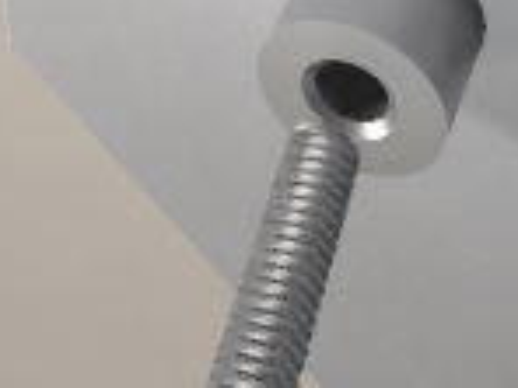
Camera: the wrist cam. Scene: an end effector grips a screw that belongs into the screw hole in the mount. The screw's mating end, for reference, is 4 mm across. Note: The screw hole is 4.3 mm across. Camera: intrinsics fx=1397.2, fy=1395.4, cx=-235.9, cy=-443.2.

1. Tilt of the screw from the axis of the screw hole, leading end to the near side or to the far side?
Near side
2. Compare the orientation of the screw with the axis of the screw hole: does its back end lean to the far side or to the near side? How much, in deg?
Far side, 2.4°
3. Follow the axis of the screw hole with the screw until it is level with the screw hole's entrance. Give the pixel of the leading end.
[346, 98]
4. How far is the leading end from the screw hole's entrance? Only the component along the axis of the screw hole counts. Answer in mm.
4.2 mm
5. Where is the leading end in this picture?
[325, 145]
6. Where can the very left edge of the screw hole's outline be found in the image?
[313, 79]
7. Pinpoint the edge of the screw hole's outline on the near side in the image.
[359, 75]
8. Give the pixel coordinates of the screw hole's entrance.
[348, 99]
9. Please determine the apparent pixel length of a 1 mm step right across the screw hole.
19.2
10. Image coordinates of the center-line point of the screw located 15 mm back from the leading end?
[256, 371]
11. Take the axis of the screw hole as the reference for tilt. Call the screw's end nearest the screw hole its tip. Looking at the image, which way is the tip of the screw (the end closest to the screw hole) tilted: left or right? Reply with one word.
left
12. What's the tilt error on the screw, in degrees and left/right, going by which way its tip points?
5.2° left
